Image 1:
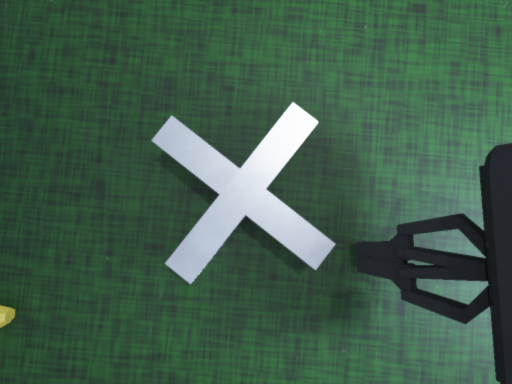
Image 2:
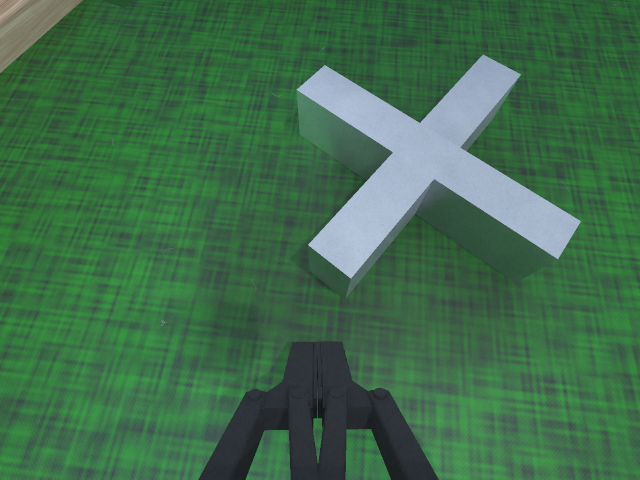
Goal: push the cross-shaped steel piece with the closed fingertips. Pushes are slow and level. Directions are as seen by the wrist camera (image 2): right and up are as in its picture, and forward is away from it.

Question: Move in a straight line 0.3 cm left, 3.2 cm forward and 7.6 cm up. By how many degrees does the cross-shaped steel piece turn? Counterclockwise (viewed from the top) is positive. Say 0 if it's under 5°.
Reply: -29

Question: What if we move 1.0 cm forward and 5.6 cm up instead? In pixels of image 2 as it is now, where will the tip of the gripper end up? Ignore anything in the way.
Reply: (317, 226)

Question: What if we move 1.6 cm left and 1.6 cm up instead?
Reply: (280, 315)

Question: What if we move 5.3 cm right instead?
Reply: (436, 350)

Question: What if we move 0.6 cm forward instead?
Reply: (317, 346)

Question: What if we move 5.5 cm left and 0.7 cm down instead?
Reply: (194, 365)
